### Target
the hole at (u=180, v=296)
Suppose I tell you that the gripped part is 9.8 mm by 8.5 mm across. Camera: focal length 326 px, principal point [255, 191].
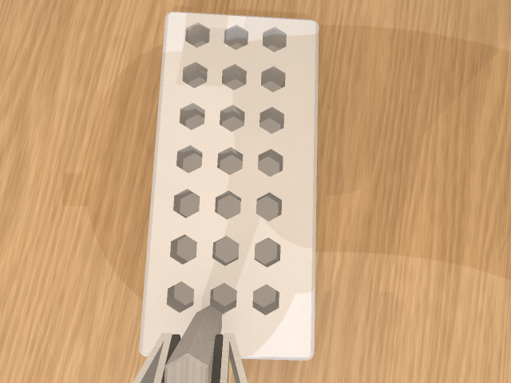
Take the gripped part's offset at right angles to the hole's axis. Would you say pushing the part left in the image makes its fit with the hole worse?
No

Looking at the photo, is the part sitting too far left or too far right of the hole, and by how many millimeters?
Too far right, 10 mm

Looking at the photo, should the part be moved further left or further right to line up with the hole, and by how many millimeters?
Further left, 10 mm

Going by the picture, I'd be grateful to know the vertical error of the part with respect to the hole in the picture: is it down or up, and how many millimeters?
Down, 7 mm

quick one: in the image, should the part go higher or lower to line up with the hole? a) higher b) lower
a
